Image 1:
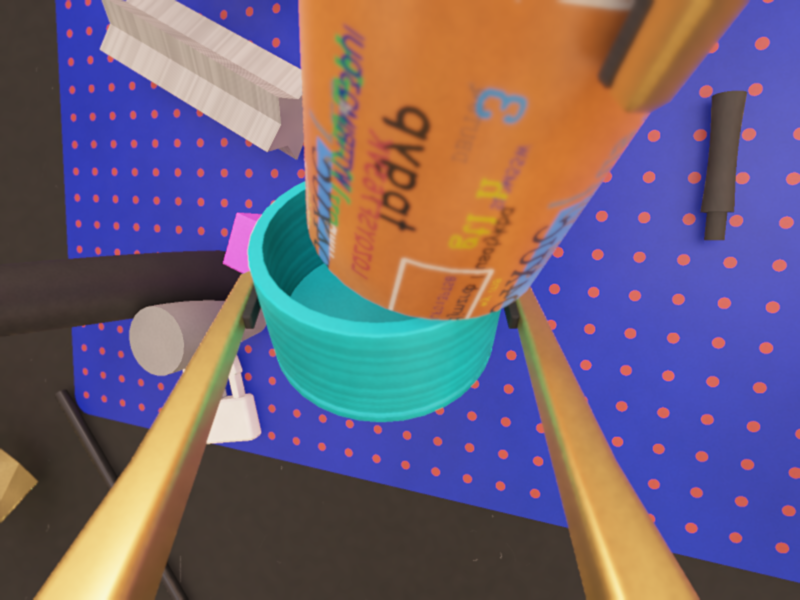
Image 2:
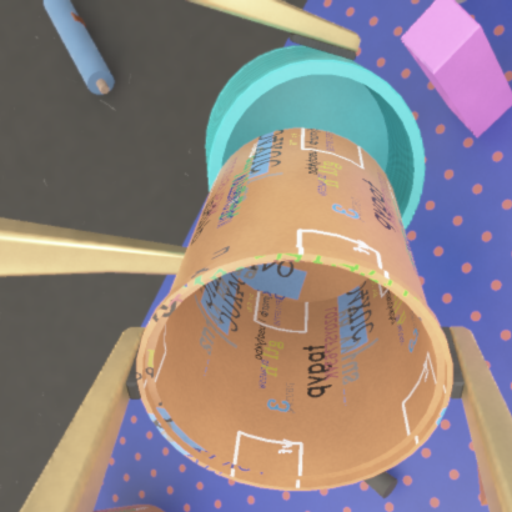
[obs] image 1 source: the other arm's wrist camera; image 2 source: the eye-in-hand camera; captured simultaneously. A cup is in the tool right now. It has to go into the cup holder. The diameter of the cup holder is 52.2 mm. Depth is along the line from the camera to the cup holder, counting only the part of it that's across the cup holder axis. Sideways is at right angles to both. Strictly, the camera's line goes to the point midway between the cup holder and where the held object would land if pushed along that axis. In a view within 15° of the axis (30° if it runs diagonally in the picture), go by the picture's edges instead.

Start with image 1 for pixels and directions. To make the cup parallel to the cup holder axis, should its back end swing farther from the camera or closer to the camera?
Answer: farther
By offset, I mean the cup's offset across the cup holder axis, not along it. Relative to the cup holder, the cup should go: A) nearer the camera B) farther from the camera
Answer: B
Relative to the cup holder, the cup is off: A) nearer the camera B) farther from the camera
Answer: A
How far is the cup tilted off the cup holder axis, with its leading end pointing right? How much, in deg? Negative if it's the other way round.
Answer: -9
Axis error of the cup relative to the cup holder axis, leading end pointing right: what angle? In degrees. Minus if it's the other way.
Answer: -9
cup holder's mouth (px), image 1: (380, 234)
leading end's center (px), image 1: (428, 219)
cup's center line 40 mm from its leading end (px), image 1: (485, 23)
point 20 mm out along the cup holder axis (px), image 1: (377, 153)
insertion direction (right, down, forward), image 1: [0.00, 0.69, 0.73]
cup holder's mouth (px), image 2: (319, 182)
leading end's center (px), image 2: (302, 224)
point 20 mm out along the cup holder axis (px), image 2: (334, 206)
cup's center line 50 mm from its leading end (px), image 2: (298, 339)
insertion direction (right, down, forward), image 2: [-0.18, -0.55, 0.82]
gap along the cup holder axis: 6.4 mm
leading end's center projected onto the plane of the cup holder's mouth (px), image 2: (299, 216)
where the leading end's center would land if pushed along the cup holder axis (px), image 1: (427, 243)
